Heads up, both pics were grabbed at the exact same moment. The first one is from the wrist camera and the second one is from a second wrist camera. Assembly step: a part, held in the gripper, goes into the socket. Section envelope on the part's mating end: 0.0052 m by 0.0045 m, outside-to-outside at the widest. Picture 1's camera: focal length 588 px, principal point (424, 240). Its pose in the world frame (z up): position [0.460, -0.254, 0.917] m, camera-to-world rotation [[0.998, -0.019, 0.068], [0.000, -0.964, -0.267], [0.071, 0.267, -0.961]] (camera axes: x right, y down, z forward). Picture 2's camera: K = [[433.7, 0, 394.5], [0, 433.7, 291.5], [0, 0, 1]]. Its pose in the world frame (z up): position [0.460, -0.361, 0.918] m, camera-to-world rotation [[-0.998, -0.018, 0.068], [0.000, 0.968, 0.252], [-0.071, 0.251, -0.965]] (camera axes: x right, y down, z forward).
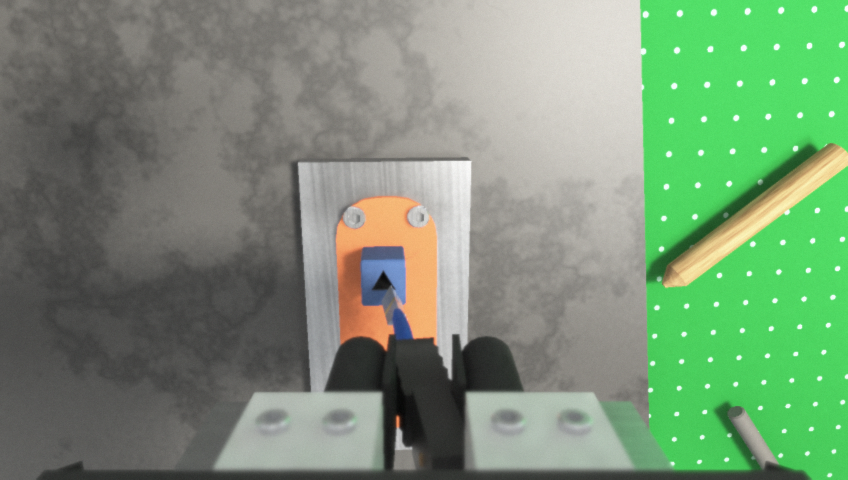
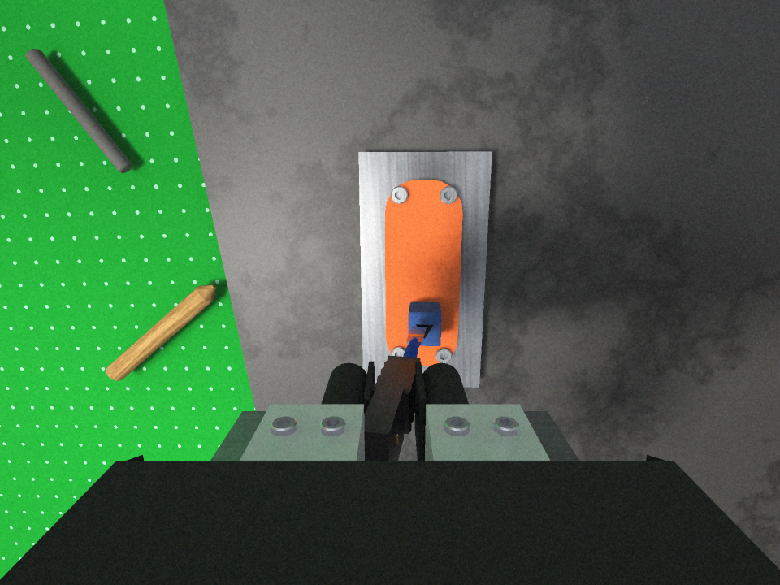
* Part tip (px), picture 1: (390, 295)
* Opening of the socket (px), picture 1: (383, 283)
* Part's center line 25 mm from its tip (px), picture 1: (403, 335)
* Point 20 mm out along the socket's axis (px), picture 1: (383, 311)
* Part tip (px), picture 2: (419, 330)
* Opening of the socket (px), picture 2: (424, 329)
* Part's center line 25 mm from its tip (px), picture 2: (410, 357)
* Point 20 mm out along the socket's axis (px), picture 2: (424, 350)
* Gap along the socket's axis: 5.2 mm
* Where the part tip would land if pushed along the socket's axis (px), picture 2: (419, 325)
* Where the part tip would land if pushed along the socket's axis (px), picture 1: (390, 288)

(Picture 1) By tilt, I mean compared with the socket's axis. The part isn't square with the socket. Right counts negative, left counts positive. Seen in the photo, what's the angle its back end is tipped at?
-6°

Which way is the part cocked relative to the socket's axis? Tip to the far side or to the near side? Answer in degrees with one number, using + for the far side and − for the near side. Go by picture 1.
-1

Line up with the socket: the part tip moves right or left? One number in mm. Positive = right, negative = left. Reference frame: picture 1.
-1.8

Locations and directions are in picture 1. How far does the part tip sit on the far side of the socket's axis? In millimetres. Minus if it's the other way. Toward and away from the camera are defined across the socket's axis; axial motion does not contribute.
+1.5
